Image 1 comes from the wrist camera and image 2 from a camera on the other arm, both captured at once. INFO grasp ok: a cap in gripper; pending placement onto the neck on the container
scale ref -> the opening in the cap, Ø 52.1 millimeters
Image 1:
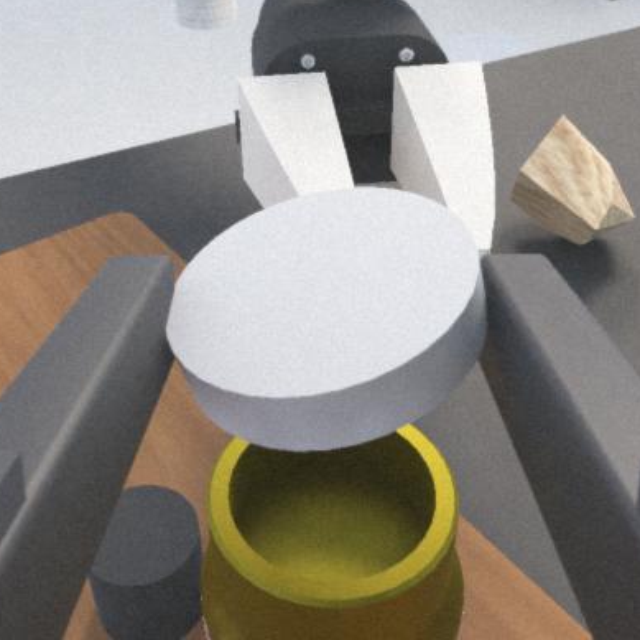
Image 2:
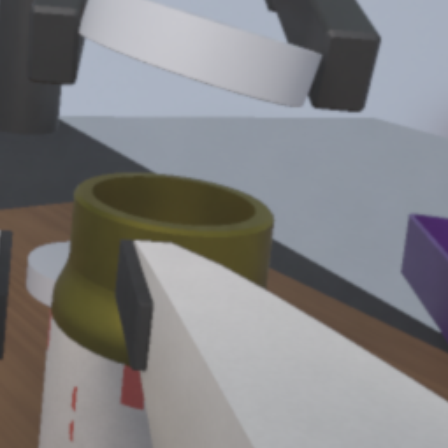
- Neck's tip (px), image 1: (331, 488)
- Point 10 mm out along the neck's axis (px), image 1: (331, 454)
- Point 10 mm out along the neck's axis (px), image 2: (176, 160)
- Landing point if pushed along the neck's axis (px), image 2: (172, 206)
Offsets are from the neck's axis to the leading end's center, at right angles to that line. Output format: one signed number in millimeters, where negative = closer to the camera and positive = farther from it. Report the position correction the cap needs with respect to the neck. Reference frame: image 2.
7.4
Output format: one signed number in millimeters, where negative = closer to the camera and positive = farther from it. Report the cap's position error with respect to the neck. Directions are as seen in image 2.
-7.4
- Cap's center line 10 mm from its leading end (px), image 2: (200, 27)
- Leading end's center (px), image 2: (187, 67)
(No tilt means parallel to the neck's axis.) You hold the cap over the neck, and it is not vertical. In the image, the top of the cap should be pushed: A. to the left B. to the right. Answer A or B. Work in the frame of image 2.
A
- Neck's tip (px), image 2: (172, 198)
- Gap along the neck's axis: 35.1 mm
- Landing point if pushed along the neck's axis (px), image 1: (332, 459)
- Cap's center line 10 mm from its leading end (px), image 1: (320, 289)
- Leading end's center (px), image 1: (332, 330)
